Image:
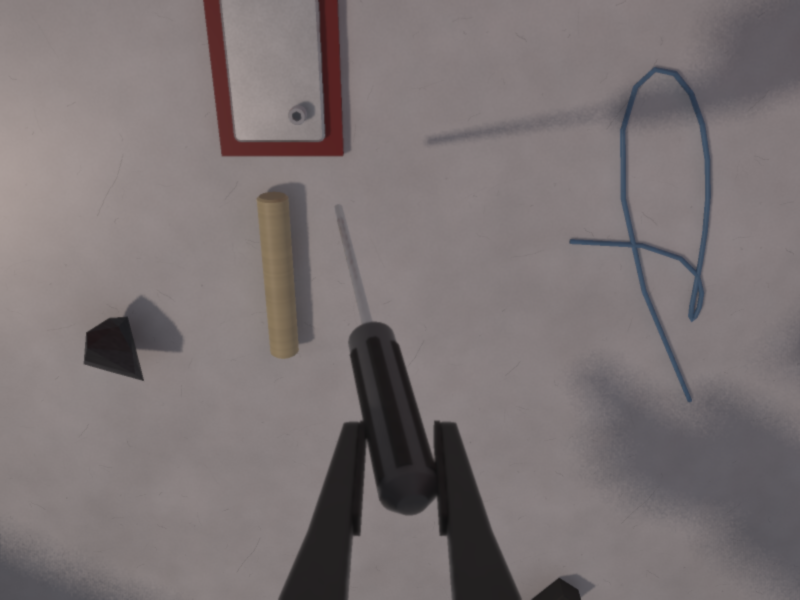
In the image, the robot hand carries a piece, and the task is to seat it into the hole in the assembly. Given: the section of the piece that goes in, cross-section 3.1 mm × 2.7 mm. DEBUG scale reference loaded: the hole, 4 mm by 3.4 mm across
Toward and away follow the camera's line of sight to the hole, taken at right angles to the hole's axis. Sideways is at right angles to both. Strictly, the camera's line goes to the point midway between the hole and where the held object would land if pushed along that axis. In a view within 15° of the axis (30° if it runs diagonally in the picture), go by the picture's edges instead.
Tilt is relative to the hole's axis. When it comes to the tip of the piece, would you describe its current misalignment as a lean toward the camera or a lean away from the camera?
Toward
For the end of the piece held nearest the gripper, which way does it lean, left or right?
right
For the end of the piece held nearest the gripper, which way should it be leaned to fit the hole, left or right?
left
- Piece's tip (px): (338, 207)
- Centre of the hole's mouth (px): (296, 116)
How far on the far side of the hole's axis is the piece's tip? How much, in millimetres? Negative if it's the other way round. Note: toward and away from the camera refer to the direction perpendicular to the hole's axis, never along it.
+16
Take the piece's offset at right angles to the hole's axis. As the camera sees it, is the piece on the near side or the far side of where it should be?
the far side
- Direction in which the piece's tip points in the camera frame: [-0.19, -0.57, 0.80]
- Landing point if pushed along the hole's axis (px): (344, 182)
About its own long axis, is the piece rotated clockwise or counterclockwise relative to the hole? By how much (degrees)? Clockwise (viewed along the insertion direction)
Unclear from this view: probably between 18.0 degrees clockwise and 10.0 degrees counterclockwise. A closer look or another angle would help.
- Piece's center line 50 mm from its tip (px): (357, 284)
